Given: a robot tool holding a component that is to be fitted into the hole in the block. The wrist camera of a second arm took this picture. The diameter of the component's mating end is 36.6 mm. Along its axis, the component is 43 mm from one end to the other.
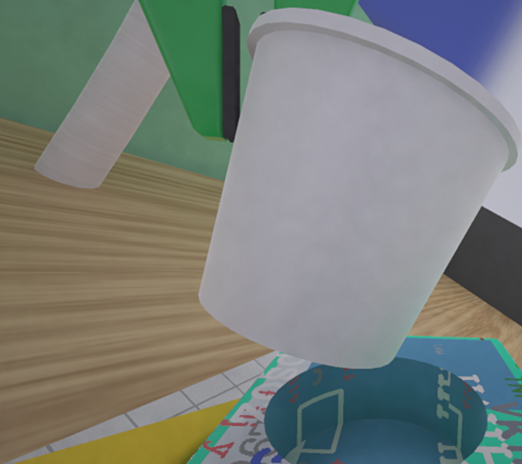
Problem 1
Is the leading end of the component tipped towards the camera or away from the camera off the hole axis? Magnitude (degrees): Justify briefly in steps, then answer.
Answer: If it were straight, the component would be seen about 72° from end-on
It's seen about 74° from end-on
Its back end leans 74 - 72 = 2° away from the camera, so its leading end points towards the camera
=> 2 degrees towards
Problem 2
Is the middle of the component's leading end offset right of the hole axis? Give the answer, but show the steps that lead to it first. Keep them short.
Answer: Leading end at (303, 318), hole at (378, 401)
Gap along the axis ≈ 17.6 mm
Pushed straight in, it lands at (302, 408)
Its miss has a component of 75.4 px left
Scale that way ≈ 5.18 px/mm
Offset = 75.4 / 5.18 = 14.6 mm
=> no
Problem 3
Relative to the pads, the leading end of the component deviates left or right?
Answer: left
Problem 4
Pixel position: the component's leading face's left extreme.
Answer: (206, 285)
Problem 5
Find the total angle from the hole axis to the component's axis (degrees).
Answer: 21
